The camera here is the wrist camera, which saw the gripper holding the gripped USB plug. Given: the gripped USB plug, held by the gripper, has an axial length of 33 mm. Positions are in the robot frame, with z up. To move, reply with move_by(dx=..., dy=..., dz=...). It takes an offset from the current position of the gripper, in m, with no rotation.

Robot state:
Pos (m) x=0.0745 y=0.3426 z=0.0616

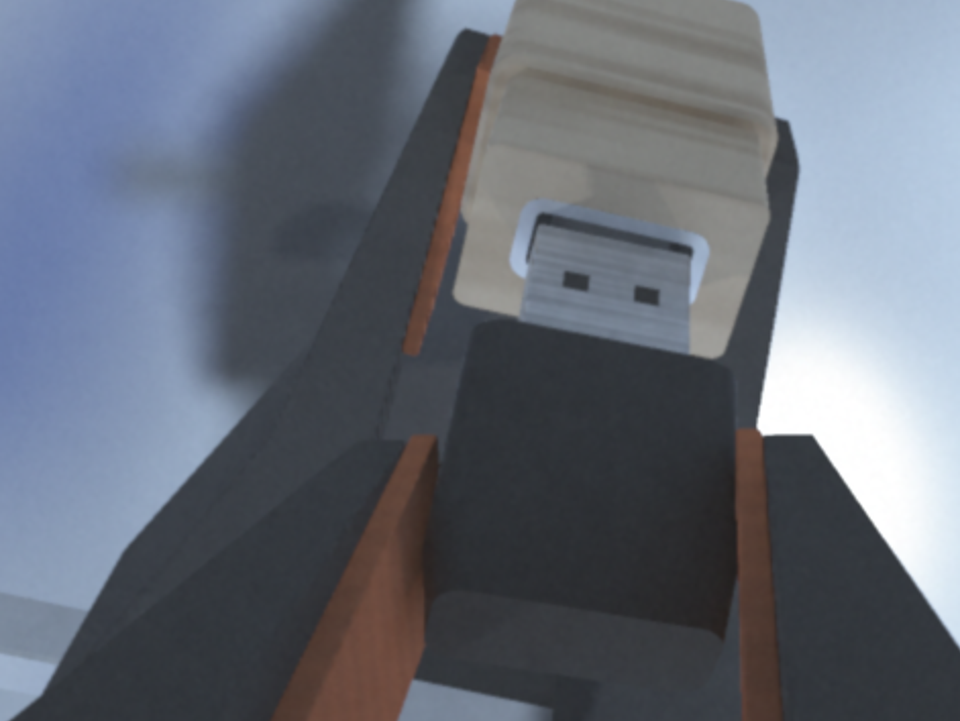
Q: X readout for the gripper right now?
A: 0.0745

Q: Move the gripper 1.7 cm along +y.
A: move_by(dx=0.0000, dy=0.0170, dz=0.0000)
